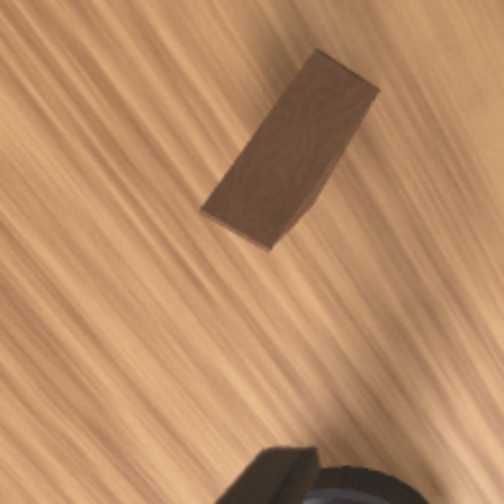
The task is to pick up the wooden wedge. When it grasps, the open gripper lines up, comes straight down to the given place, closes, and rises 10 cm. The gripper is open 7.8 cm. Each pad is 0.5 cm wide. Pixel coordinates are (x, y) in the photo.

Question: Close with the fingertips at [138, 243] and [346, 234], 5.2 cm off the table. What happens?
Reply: The fingers miss it, and close on air.
